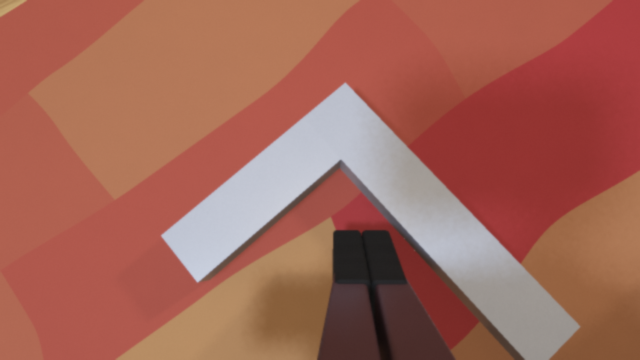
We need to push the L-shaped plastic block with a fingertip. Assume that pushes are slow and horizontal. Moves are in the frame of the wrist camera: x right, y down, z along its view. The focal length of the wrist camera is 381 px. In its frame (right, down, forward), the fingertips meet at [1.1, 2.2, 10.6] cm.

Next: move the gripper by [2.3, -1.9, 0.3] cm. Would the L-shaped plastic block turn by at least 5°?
Yes

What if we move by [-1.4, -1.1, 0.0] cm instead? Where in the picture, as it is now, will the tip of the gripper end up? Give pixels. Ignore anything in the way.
[308, 218]

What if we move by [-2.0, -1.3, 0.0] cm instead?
[288, 212]
